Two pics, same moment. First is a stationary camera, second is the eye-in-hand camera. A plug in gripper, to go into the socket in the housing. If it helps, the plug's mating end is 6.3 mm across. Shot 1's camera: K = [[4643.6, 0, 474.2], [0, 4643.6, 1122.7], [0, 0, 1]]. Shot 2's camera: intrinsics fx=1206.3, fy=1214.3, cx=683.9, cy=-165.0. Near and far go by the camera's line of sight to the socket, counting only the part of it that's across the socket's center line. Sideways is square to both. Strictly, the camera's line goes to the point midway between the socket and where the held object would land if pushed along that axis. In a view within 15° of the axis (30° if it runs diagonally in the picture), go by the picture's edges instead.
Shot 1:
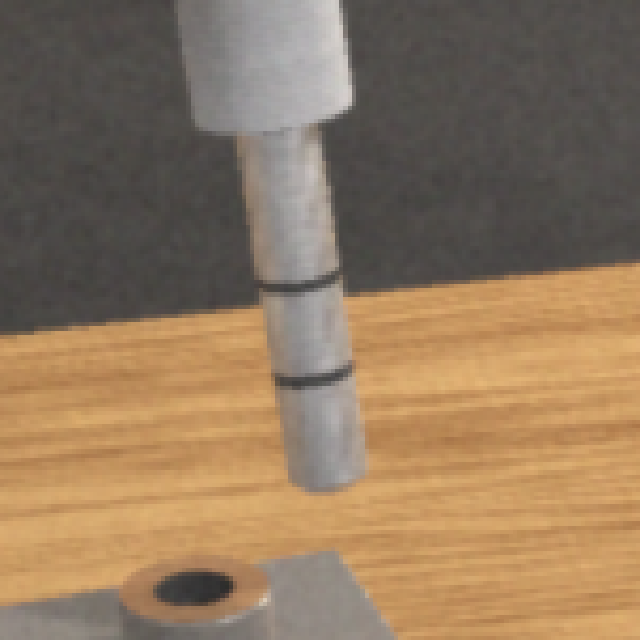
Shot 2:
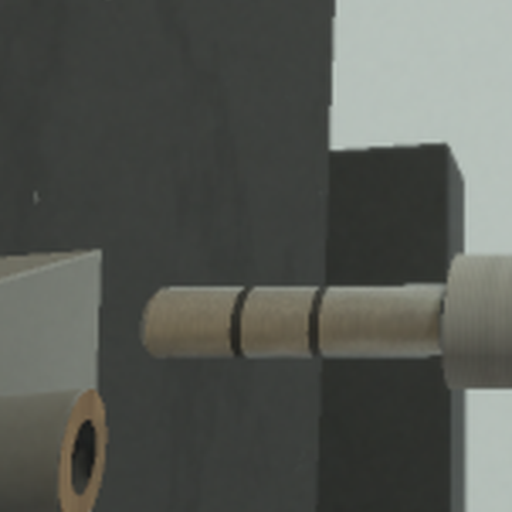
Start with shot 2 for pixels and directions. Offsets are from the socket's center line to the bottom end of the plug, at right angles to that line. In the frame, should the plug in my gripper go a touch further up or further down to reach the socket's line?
down
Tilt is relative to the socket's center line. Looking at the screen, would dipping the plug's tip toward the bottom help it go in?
Yes
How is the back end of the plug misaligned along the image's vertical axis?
Tilted down
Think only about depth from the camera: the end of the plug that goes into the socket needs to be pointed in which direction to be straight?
Toward the camera
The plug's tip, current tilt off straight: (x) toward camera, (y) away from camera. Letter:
y
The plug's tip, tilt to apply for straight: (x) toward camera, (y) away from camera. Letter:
x
